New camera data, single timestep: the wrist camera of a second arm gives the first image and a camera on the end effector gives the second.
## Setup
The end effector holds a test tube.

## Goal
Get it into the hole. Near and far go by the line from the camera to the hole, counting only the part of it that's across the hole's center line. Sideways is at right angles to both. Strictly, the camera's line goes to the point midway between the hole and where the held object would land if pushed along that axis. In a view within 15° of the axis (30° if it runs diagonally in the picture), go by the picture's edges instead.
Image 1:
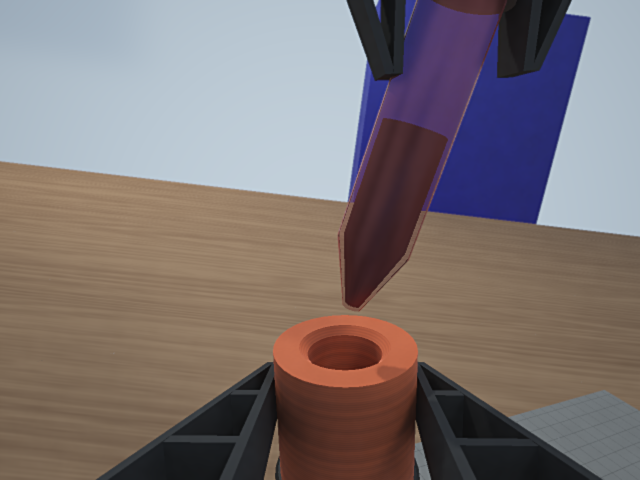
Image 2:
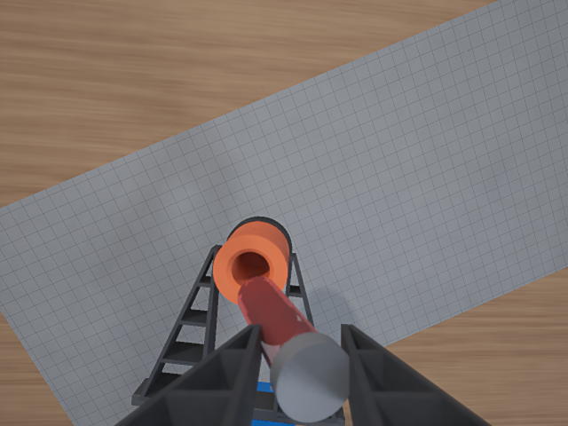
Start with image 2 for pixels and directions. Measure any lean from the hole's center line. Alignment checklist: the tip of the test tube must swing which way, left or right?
right
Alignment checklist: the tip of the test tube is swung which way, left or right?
left
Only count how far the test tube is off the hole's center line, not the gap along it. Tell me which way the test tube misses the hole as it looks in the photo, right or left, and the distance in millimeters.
Right, 2 millimeters
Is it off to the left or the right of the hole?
right
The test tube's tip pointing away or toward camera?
away
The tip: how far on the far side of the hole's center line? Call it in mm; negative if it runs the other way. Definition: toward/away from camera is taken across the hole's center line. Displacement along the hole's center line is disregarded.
2
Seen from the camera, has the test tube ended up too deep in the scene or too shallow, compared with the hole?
Too deep
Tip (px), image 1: [351, 307]
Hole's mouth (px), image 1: [344, 345]
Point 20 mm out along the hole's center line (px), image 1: [343, 268]
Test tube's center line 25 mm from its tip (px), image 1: [387, 206]
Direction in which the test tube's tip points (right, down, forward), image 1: [-0.31, 0.93, 0.20]
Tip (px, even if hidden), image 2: [250, 284]
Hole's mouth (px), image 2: [250, 271]
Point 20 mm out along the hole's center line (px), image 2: [243, 286]
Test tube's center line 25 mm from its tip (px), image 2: [264, 305]
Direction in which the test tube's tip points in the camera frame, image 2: [-0.30, -0.13, 0.95]
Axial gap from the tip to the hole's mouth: 11 mm
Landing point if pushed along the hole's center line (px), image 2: [253, 276]
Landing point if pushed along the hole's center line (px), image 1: [351, 349]
